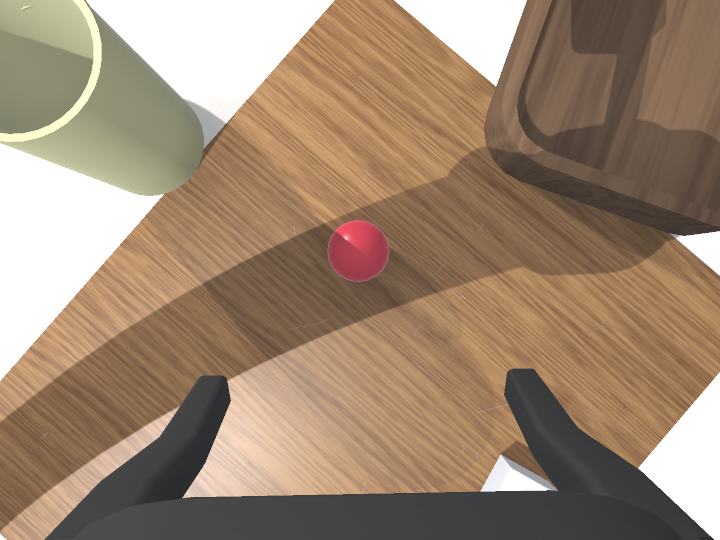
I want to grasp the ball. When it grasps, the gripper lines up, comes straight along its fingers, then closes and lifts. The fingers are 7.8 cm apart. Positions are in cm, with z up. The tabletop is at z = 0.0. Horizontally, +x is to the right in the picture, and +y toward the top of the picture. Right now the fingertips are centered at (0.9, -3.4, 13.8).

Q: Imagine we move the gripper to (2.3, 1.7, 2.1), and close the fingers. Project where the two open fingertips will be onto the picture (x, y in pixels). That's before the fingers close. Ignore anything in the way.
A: (320, 245) and (460, 242)

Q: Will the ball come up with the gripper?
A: Yes.

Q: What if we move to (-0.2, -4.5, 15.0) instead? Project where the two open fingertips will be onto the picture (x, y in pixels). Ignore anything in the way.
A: (169, 447) and (475, 440)

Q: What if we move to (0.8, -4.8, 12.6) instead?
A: (238, 425) and (489, 420)
